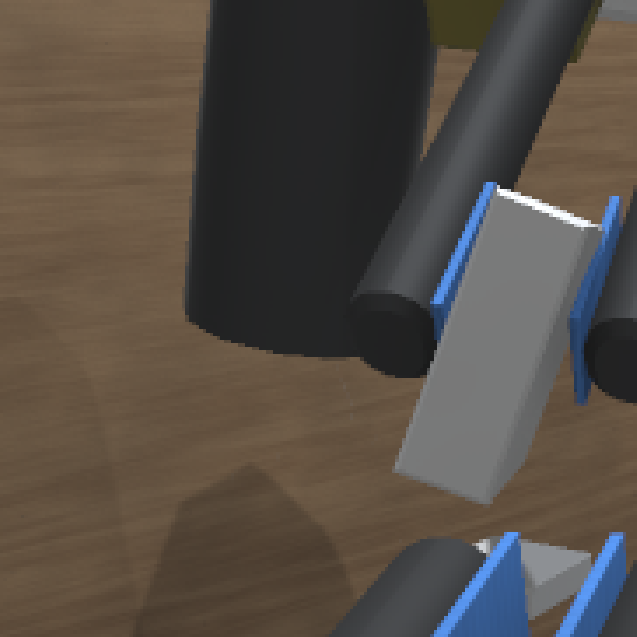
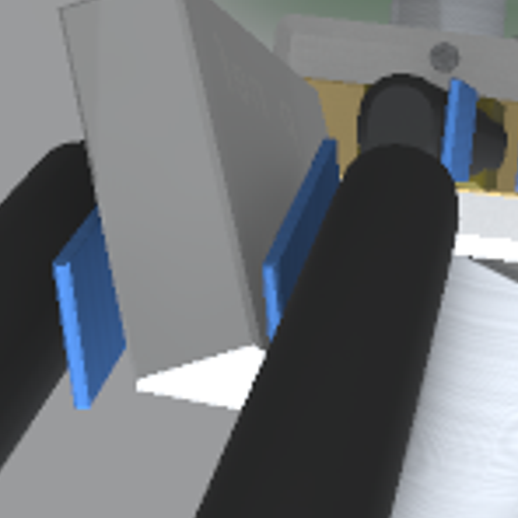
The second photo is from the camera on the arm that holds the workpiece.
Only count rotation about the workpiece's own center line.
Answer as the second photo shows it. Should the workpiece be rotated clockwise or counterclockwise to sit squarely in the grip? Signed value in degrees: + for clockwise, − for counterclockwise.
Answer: 16
